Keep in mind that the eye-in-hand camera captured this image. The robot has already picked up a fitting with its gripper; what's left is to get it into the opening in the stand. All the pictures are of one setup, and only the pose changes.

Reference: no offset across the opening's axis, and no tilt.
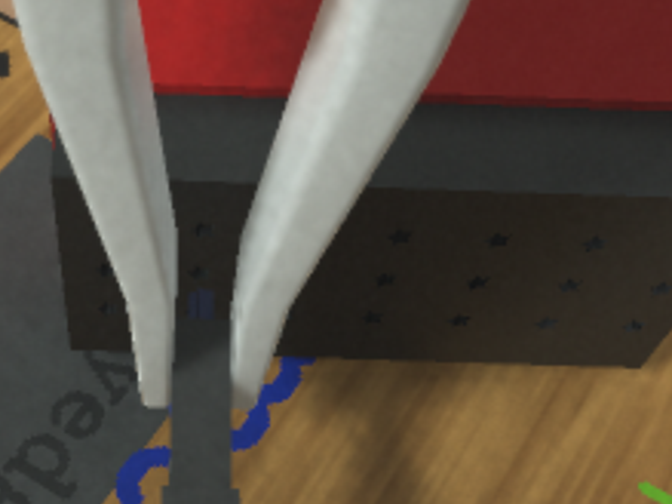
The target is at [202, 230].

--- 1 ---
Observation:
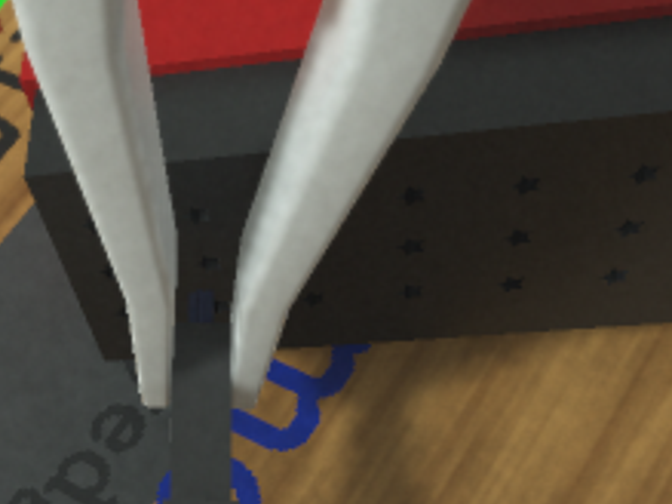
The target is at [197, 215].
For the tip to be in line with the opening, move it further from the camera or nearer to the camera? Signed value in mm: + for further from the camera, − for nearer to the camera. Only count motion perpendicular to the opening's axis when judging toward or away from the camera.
-8.8

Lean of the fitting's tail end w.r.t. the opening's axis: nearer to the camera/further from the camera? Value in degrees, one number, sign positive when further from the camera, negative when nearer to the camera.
7
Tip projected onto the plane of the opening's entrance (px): [203, 254]
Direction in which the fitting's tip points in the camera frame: [0.02, -0.94, 0.35]
